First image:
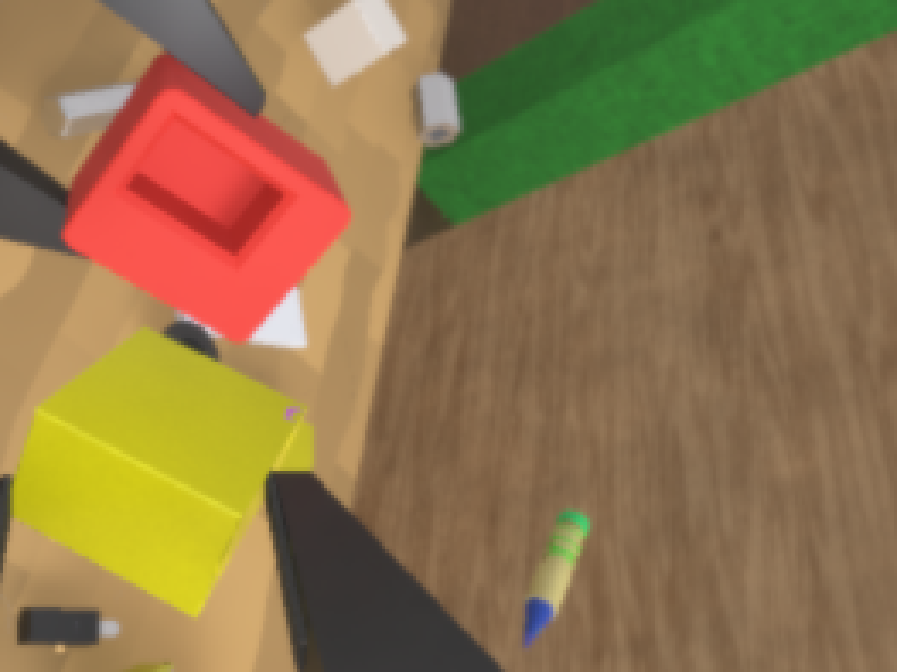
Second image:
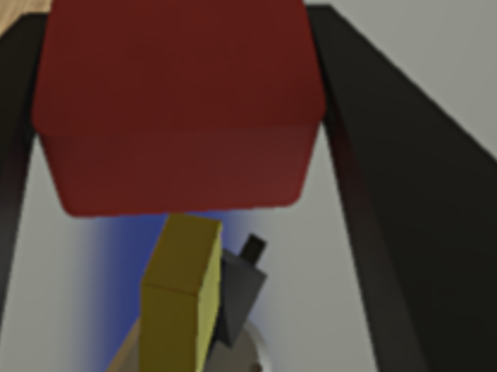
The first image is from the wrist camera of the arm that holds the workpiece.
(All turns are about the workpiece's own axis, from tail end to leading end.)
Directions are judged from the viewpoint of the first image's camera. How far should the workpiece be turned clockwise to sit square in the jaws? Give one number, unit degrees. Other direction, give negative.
-20
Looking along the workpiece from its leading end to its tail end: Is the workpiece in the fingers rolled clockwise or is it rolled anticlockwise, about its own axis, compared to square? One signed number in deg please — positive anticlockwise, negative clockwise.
20
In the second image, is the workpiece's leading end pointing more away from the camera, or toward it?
Toward
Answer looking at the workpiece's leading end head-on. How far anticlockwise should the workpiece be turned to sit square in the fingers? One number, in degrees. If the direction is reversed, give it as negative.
-20
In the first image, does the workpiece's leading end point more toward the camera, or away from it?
Away
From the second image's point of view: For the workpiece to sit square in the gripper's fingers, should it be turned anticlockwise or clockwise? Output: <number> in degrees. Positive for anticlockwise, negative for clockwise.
-20
